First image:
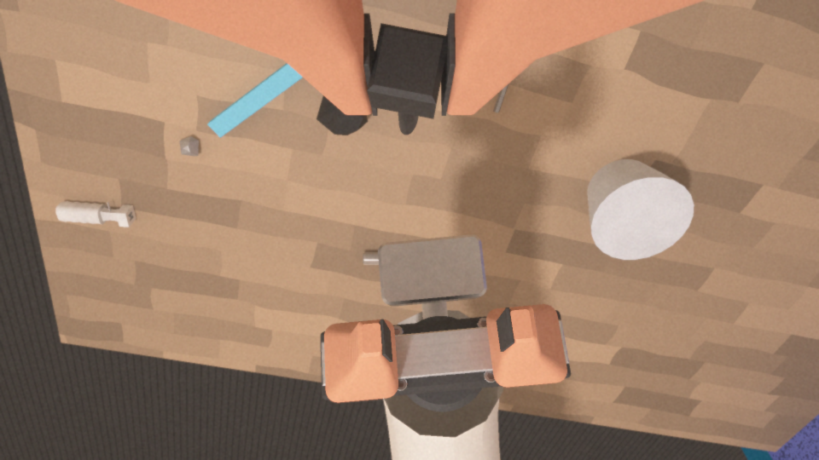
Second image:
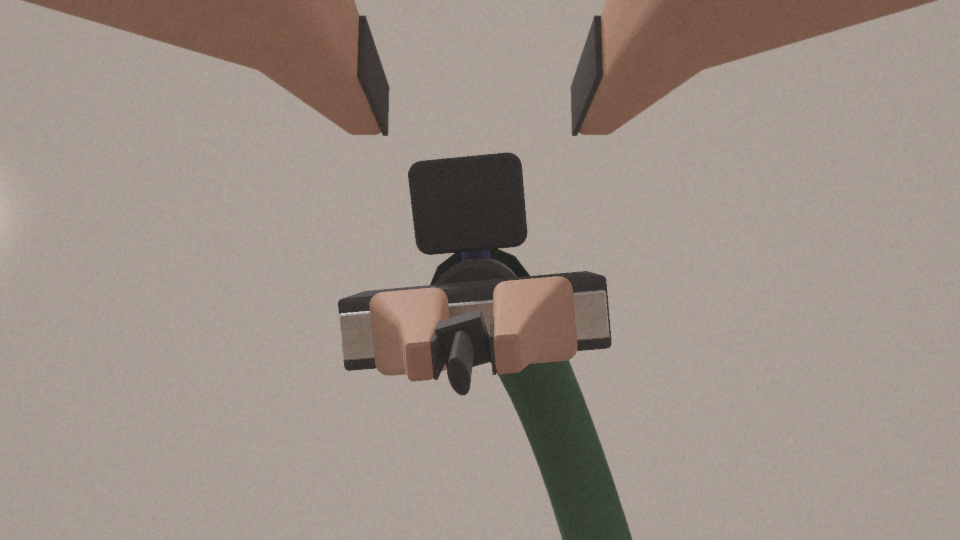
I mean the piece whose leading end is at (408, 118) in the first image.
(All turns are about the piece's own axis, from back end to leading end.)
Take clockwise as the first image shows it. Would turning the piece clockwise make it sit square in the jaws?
No
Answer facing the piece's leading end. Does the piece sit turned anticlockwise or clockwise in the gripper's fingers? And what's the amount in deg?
11 degrees anticlockwise
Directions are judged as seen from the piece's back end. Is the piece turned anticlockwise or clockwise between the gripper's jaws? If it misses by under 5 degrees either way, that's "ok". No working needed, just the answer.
Clockwise
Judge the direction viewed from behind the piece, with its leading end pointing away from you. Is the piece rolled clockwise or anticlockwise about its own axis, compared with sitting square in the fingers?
Clockwise
